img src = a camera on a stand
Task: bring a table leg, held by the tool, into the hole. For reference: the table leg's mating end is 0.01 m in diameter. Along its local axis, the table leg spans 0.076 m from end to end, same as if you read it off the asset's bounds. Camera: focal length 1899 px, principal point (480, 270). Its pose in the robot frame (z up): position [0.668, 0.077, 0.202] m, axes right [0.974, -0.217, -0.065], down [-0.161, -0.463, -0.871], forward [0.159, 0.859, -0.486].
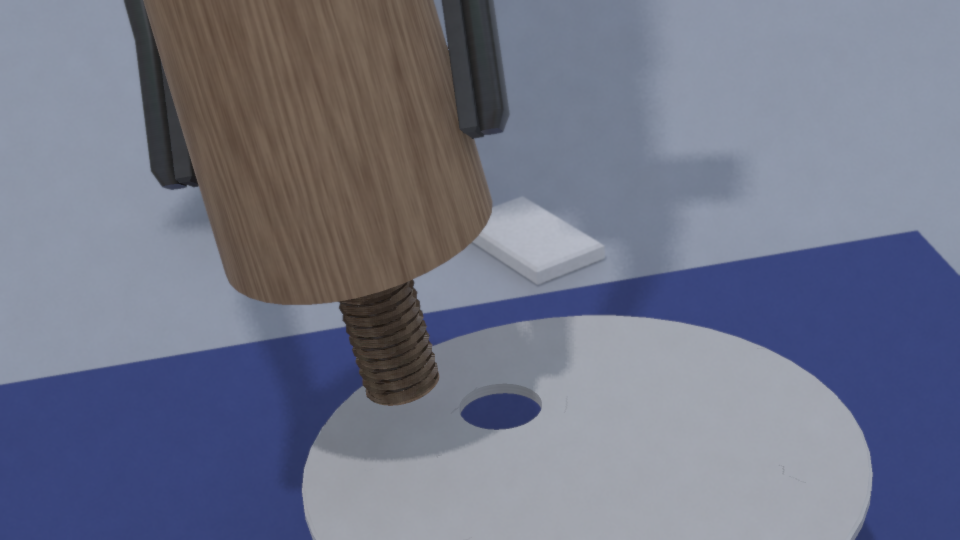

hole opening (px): (500, 406)
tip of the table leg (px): (403, 385)
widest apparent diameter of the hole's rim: 83 px
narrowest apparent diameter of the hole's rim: 46 px
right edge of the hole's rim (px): (542, 402)
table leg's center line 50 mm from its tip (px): (296, 25)
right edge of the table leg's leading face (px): (439, 377)
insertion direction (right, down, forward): [0.06, 0.87, 0.49]
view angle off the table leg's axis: 60.2 degrees
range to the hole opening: 25.2 cm
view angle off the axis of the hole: 56.8 degrees
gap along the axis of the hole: 8.1 mm
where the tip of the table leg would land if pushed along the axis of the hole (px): (408, 438)
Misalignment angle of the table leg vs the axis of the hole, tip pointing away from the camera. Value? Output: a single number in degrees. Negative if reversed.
-1.8
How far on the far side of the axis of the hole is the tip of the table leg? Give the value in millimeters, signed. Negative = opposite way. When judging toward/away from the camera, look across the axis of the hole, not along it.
-5.6
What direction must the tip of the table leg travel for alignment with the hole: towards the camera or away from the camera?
away
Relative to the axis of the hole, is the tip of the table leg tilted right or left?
right
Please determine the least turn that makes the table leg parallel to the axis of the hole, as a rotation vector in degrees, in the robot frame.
[3, 9, 0]
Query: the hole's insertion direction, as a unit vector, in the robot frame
[0.00, 0.00, -1.00]
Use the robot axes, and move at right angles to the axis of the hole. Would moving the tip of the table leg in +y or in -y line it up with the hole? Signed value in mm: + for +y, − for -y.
3.6
